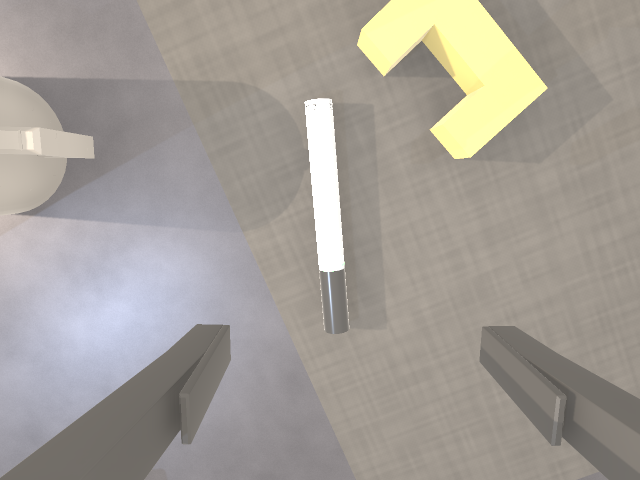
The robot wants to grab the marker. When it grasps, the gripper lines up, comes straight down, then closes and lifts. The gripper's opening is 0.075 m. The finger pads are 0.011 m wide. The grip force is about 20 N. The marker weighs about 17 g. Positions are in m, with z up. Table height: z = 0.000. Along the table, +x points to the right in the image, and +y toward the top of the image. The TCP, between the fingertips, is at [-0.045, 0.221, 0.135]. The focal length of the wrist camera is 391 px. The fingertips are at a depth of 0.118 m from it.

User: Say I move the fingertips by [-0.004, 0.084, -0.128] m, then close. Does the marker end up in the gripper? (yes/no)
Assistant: yes

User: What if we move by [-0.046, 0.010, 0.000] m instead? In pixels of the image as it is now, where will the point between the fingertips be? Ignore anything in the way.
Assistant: [199, 310]

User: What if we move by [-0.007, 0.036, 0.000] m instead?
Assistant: [332, 225]

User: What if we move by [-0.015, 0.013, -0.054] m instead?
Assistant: [310, 260]

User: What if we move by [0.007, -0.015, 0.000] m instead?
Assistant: [376, 389]
